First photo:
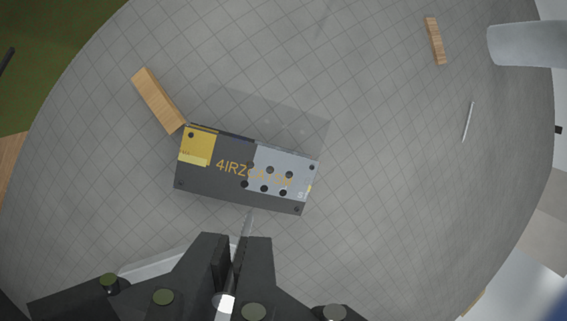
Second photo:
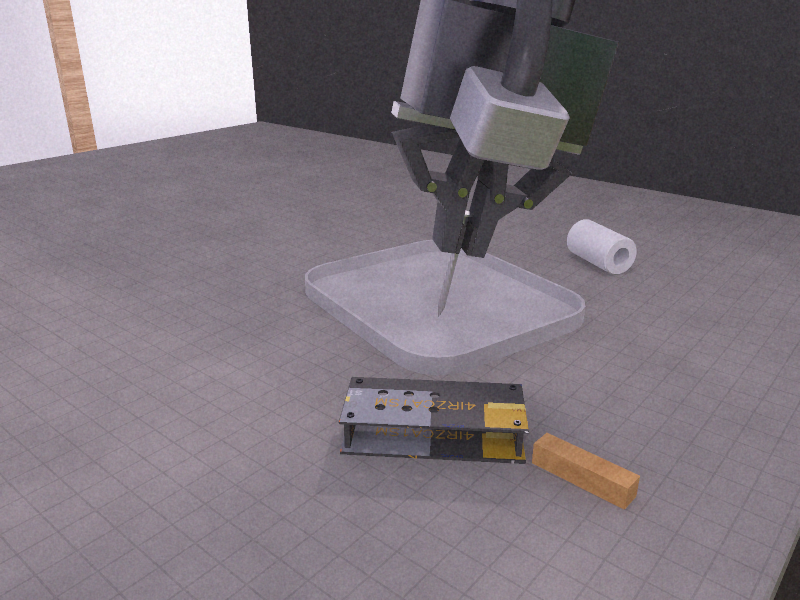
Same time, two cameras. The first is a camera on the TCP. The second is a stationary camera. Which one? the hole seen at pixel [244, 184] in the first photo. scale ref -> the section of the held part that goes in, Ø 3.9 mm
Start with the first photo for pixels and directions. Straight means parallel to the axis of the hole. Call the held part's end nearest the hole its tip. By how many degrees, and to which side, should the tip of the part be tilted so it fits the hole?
12° to the left
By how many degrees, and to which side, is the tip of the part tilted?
12° to the right
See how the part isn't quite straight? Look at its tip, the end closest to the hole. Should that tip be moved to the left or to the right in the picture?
Left
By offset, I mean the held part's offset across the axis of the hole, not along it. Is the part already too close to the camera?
Yes
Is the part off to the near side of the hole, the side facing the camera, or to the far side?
near
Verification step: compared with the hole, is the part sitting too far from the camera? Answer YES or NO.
NO
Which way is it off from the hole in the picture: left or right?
Right
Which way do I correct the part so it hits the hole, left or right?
left
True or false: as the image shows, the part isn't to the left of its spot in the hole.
True
